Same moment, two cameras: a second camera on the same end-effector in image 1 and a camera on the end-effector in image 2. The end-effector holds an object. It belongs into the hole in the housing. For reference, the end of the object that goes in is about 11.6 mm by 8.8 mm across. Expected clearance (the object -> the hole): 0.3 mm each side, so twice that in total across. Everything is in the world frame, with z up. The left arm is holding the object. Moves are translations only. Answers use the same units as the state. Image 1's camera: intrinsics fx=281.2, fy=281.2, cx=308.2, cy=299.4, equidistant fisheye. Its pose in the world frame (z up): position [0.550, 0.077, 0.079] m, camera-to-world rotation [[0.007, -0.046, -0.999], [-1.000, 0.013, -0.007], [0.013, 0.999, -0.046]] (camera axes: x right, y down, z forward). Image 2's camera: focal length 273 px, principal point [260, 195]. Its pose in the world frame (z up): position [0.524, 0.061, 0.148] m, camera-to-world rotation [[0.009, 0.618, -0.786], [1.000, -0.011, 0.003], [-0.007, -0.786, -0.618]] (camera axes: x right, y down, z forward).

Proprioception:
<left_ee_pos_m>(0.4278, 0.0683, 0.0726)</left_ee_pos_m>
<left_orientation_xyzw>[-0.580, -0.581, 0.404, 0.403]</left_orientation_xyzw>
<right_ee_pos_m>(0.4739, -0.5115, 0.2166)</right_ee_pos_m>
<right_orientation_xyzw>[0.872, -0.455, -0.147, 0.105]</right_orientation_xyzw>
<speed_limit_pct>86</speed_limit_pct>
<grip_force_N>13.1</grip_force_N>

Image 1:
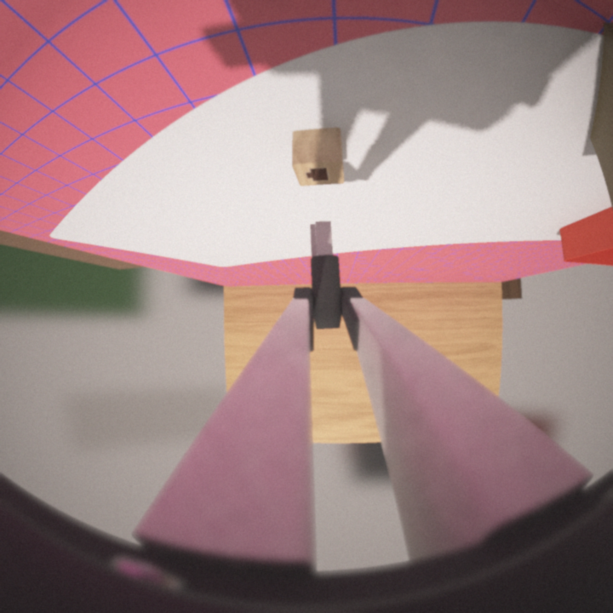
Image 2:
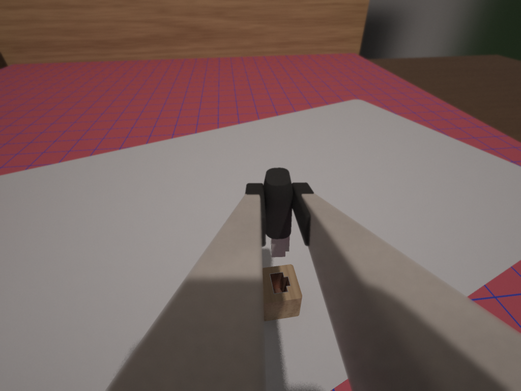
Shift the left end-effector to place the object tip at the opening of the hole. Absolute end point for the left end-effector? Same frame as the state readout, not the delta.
(0.4325, 0.0691, 0.0499)
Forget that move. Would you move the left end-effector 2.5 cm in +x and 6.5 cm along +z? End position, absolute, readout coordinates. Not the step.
(0.4528, 0.0683, 0.1376)
